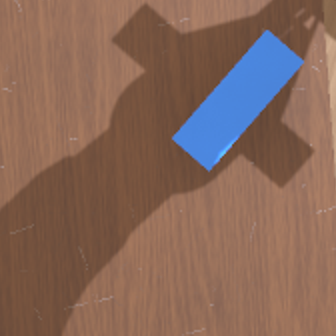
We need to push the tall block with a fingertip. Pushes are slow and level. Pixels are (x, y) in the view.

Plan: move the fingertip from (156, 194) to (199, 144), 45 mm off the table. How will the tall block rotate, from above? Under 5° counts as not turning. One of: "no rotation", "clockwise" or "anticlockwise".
no rotation
